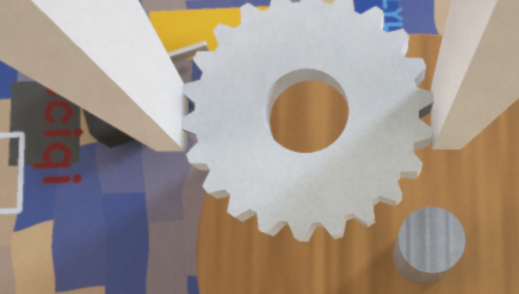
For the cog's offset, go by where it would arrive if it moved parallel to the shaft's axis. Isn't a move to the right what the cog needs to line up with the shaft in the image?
Yes

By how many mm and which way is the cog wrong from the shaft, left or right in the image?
23 mm left

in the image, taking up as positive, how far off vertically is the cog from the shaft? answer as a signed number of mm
+19 mm

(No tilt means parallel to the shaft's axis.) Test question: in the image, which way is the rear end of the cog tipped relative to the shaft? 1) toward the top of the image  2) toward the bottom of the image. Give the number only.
2
